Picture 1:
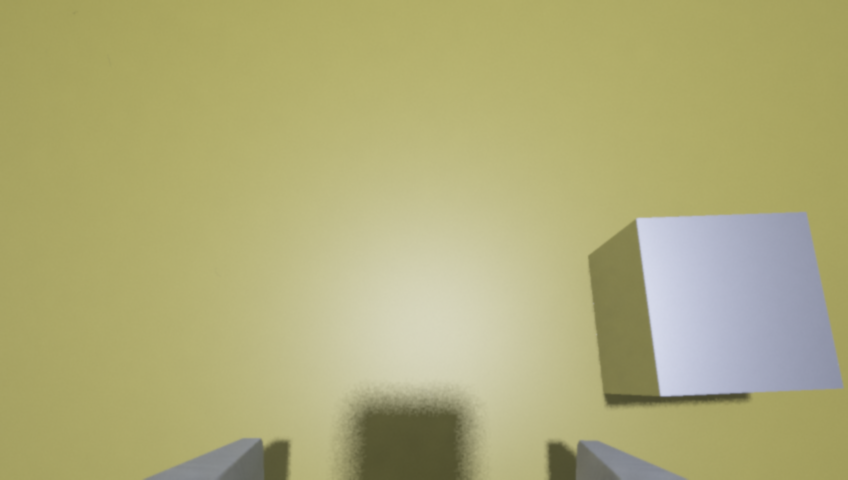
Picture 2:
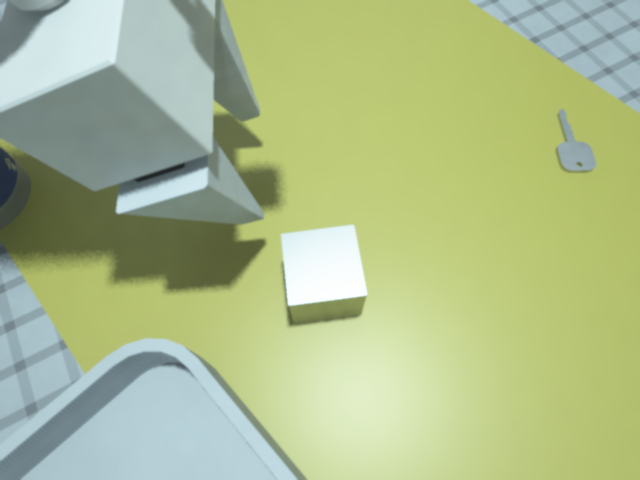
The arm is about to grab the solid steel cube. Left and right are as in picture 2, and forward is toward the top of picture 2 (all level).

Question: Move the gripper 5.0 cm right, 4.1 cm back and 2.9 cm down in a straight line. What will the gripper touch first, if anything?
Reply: The solid steel cube
